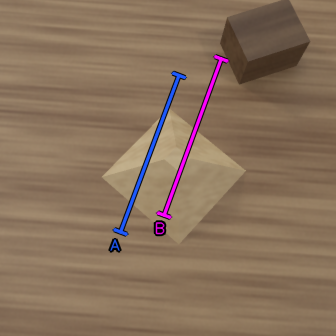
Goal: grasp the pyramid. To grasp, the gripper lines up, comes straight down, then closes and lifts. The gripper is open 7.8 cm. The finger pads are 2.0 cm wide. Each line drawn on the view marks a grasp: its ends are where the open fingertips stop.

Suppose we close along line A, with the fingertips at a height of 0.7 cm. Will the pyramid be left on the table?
Yes.
